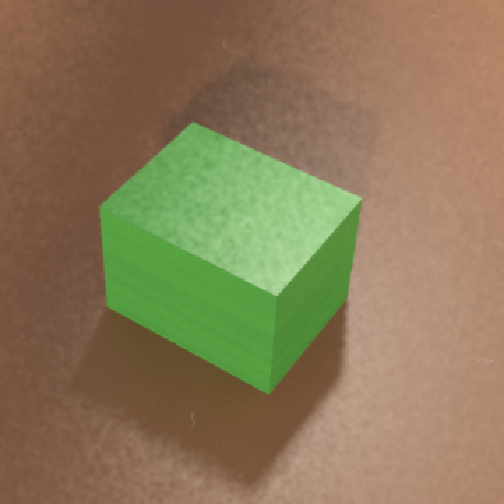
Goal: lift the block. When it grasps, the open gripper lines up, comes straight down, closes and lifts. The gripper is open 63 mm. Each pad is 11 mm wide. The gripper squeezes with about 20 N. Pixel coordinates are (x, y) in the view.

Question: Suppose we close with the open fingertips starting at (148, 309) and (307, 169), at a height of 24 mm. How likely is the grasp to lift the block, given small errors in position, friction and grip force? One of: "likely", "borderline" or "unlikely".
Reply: likely
